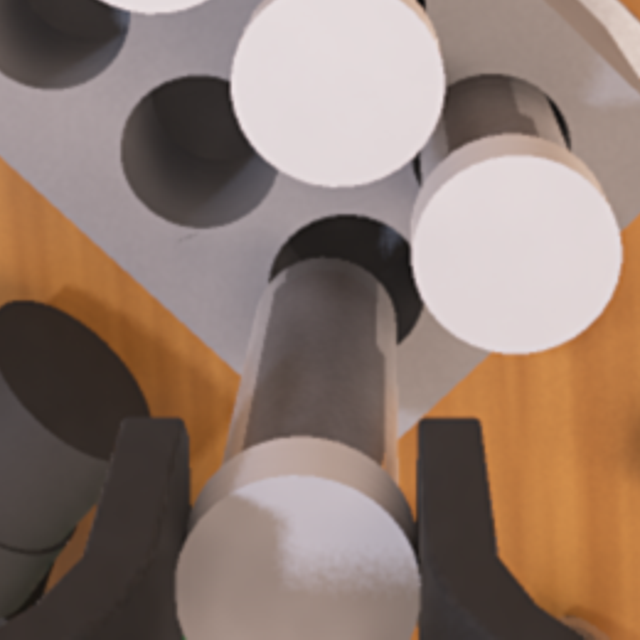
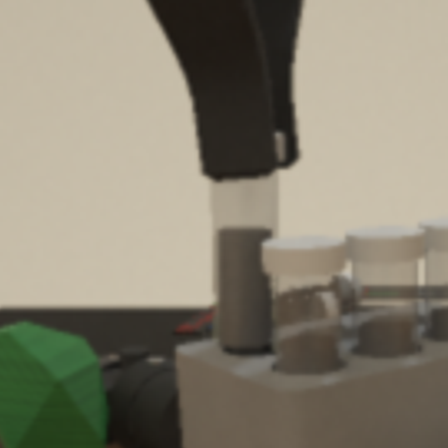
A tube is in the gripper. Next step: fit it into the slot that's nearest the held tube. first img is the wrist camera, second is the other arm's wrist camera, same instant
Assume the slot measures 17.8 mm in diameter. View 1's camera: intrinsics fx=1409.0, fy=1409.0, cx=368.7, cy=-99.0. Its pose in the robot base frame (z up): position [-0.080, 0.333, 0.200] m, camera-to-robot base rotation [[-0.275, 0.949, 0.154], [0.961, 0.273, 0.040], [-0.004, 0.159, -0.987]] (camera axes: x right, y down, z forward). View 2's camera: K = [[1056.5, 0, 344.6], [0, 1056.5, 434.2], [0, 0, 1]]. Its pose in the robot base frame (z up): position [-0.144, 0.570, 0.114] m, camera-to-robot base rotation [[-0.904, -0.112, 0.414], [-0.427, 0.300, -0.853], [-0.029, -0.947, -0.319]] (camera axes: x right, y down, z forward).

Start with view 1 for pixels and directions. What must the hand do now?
Swing the tube's rear end 3° further from the camera, pivoting on its leading end. Shift the tube 2.2 mm to the right and 3.8 mm nearer to the camera. Then slide it straight in.
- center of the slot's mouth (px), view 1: [346, 289]
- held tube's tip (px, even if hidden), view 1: [325, 322]
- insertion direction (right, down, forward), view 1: [0.00, -0.16, 0.99]
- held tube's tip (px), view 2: [245, 343]
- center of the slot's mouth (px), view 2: [258, 347]
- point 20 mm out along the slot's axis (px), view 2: [253, 267]
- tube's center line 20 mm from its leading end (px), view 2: [244, 263]
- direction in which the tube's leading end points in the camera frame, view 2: [-0.02, 0.95, 0.32]
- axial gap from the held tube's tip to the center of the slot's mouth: 0.5 mm
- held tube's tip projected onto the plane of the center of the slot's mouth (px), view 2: [245, 345]
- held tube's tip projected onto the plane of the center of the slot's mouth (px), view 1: [325, 320]
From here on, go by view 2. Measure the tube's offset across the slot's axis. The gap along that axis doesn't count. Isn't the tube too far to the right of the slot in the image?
No
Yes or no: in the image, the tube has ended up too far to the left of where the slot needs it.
Yes
